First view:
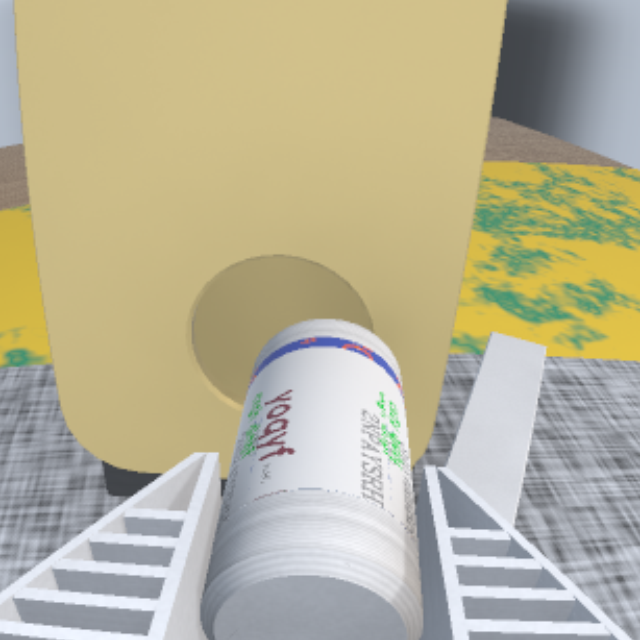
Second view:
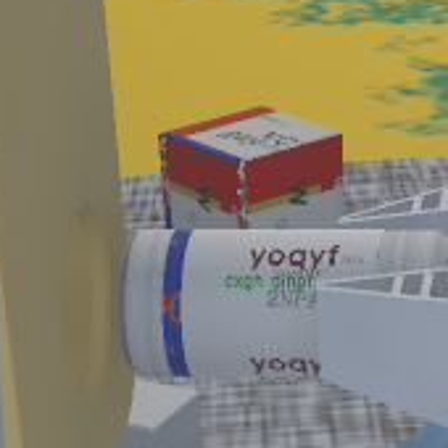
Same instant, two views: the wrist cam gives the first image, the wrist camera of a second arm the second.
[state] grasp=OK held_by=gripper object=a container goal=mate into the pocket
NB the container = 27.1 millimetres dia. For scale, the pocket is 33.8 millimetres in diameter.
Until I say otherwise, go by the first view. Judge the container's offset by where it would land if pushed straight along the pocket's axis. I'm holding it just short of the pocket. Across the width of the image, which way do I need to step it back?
To the left.
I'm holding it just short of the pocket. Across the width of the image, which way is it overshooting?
To the right.
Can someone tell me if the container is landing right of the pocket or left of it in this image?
It's landing right of it.
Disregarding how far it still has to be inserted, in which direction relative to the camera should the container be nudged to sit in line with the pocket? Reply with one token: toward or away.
toward
